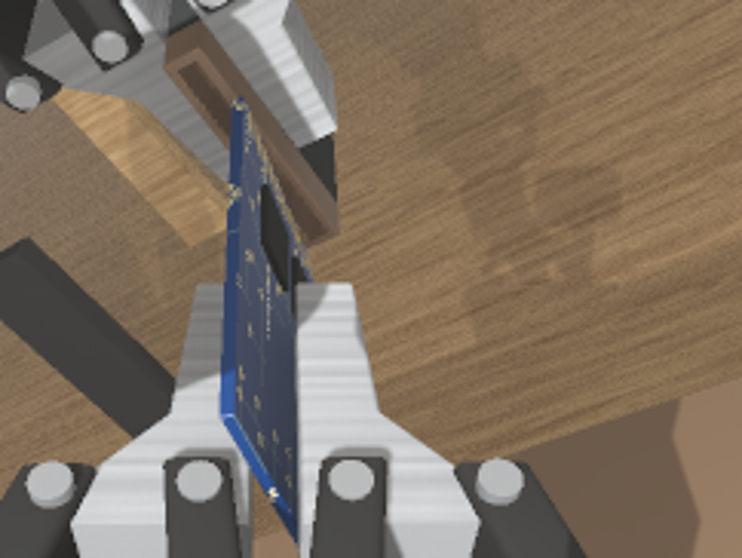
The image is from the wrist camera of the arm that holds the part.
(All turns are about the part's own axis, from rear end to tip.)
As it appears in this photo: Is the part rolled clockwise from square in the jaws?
No
